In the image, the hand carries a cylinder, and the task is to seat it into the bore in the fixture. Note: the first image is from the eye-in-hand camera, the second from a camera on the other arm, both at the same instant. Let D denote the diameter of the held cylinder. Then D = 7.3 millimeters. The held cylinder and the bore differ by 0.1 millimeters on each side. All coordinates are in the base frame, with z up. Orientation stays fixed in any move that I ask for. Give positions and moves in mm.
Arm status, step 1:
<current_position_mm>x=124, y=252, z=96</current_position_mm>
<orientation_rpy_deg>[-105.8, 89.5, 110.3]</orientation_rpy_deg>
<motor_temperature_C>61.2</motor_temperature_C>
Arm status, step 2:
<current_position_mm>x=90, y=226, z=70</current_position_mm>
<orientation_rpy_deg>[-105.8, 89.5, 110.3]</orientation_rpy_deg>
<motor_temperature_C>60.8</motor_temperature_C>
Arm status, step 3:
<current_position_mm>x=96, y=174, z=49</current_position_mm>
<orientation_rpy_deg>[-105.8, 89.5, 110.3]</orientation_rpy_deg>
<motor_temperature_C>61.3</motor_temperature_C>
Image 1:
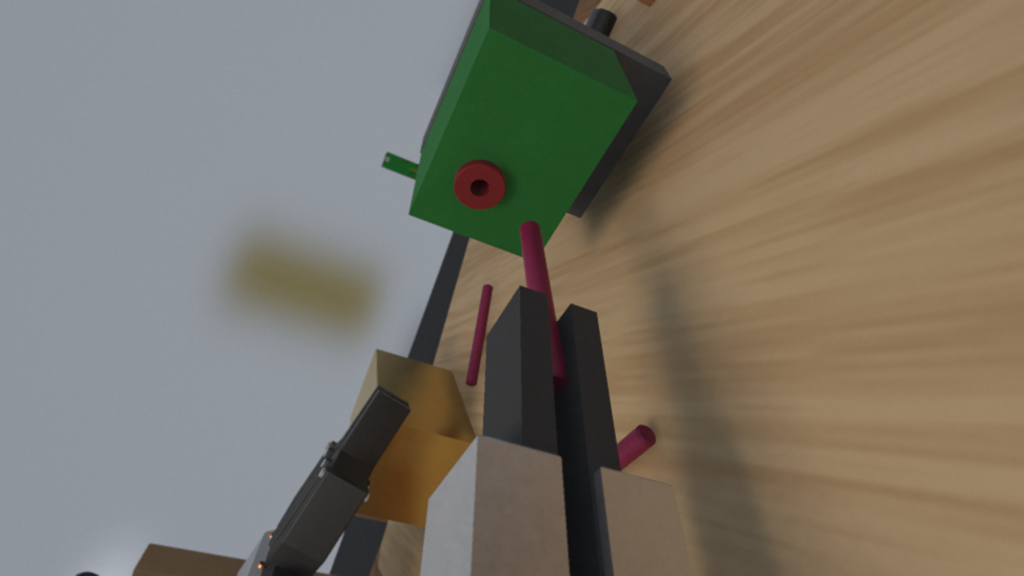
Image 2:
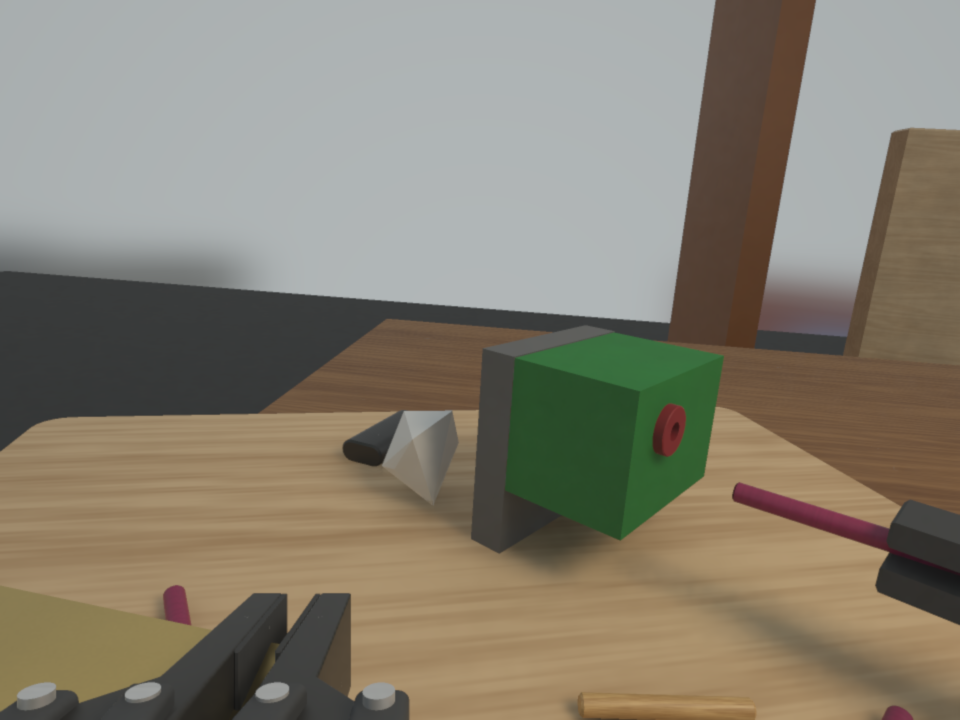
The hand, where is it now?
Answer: x=96, y=174, z=49

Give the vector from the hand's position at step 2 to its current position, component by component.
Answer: x=6, y=-52, z=-21

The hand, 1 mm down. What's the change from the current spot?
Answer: x=0, y=0, z=-1
